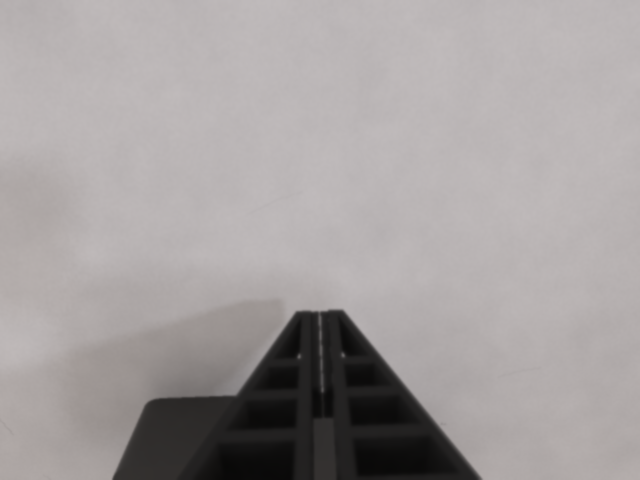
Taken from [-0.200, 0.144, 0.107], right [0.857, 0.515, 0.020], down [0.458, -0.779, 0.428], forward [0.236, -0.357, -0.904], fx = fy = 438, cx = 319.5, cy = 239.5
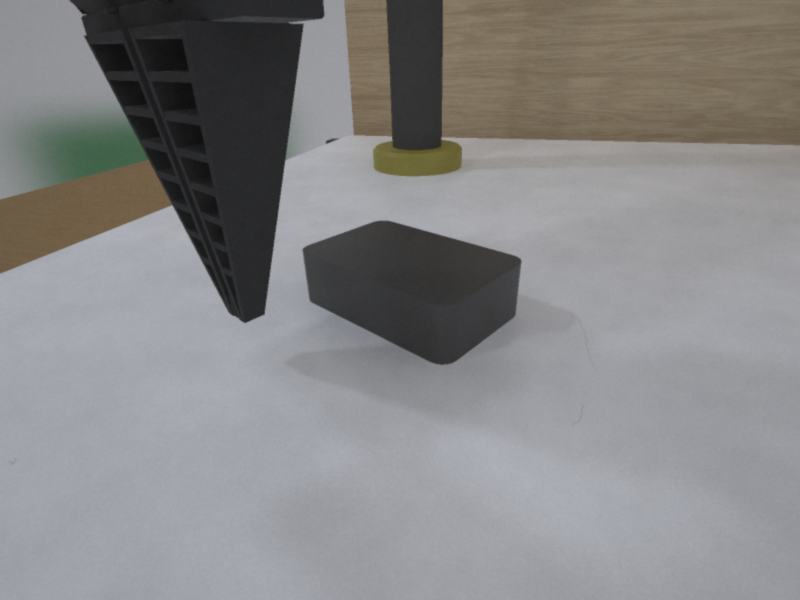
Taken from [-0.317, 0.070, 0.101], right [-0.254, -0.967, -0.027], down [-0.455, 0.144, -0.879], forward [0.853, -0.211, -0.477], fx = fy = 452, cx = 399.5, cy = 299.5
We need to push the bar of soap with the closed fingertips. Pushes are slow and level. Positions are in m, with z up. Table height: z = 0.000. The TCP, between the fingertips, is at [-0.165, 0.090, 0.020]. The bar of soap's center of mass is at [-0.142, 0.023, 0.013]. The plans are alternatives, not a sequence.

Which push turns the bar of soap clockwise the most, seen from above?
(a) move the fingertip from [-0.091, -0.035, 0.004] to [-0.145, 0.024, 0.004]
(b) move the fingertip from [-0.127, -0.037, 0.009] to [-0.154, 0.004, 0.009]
(b)

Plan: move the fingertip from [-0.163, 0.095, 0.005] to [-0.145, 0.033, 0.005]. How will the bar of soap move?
It slides along with almost no turn.

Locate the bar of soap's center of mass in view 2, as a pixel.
[407, 280]

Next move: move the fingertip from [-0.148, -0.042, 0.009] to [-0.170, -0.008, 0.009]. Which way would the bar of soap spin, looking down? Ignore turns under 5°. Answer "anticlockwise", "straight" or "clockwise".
clockwise

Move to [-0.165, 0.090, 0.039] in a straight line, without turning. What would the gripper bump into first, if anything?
Nothing
